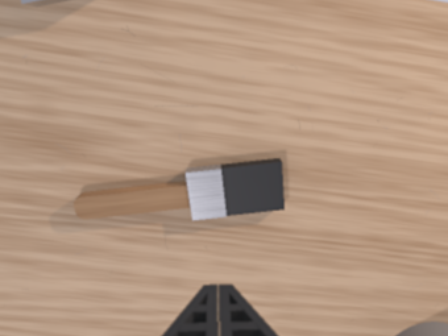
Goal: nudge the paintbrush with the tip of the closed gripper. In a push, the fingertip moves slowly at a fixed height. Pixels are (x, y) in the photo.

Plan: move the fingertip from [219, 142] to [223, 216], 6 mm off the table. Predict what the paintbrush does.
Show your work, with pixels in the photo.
In the photo, it goes mostly down.
The center of mass is at [194, 193].
The push's line passes right of the center of mass.
Pushing down, right of the center of mass, turns it clockwise.
Answer: It slides, and turns clockwise by about 30° (seen from above).
